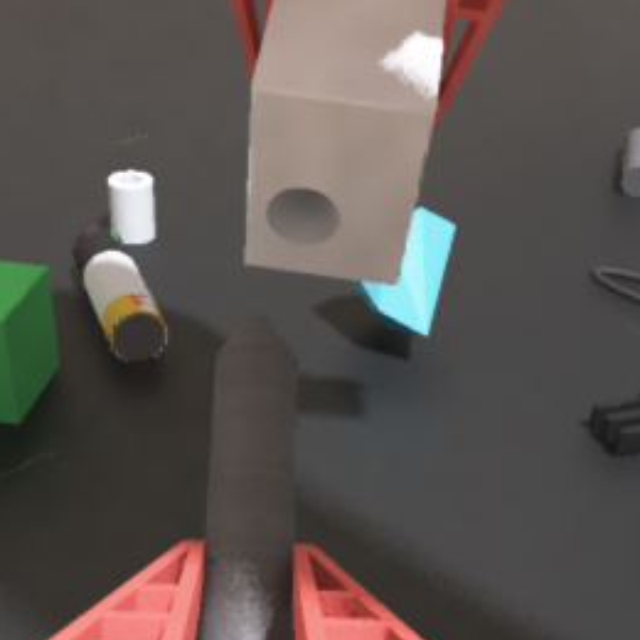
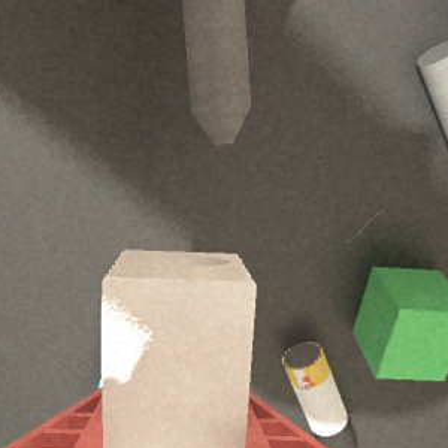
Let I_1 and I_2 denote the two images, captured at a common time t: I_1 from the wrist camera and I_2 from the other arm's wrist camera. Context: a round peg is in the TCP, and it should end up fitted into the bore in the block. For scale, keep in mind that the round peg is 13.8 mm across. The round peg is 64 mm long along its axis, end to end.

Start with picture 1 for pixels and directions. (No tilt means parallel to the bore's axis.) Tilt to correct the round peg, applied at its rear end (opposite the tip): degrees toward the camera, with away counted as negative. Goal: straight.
9°
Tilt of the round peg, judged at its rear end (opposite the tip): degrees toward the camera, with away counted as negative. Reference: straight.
-9°
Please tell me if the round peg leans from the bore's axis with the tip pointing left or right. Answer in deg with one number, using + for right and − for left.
-8
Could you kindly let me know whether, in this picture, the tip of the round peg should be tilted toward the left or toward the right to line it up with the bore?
The tip should be tilted toward the right.
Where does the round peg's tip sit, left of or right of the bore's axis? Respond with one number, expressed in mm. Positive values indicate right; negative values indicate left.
-4
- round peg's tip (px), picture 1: (258, 320)
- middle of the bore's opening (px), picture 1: (302, 217)
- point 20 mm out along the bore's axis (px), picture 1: (288, 294)
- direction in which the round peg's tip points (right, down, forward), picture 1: [0.01, -0.91, 0.42]
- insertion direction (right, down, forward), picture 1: [0.12, -0.82, 0.56]
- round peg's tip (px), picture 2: (223, 145)
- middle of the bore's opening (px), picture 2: (200, 260)
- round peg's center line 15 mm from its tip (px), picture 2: (218, 77)
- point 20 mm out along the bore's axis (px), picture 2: (203, 175)
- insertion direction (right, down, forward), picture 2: [-0.04, 0.96, 0.28]
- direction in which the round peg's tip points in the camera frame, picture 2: [0.08, 0.99, 0.13]
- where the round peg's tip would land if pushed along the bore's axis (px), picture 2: (217, 261)
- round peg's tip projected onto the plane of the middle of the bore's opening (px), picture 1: (280, 214)
